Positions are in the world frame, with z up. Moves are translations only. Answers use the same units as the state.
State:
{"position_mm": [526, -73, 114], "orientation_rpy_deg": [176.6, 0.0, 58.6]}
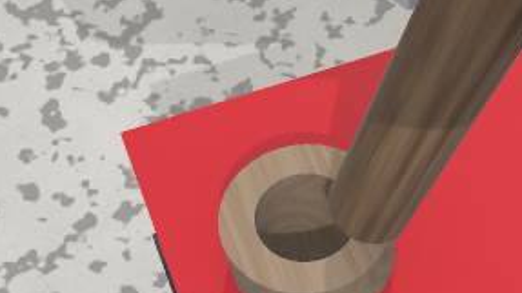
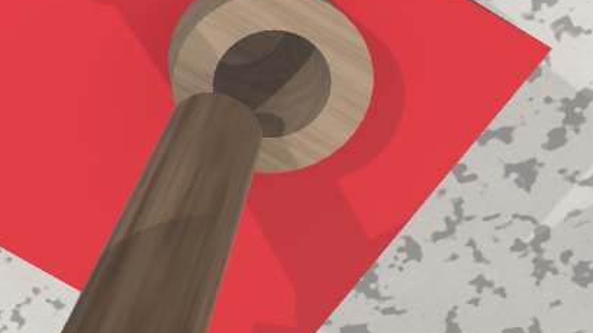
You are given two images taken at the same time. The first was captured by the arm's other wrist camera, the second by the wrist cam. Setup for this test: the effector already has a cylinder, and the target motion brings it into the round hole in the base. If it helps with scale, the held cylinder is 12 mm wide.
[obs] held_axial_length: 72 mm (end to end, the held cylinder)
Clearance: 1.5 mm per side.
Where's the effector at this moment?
[526, -73, 114]
